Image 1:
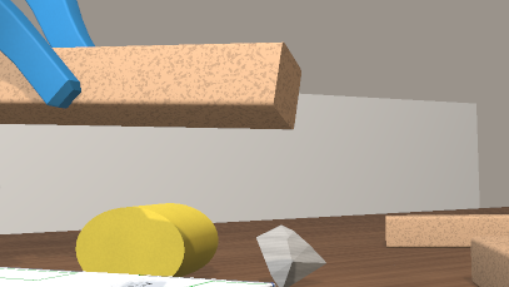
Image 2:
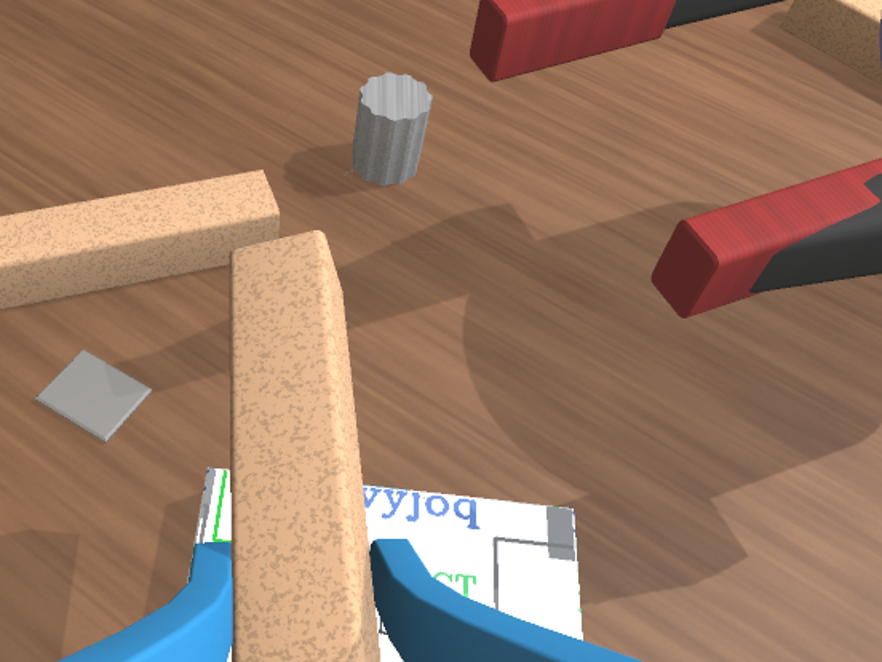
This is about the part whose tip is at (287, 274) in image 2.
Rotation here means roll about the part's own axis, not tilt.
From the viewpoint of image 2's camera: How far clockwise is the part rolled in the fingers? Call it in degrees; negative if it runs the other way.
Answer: -17
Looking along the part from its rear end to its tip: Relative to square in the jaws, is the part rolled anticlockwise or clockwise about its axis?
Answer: anticlockwise
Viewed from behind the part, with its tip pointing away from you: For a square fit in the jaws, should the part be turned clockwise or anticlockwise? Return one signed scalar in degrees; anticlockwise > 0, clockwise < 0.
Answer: -17
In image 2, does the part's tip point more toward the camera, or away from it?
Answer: away
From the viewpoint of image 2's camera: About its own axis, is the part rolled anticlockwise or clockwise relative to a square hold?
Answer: anticlockwise
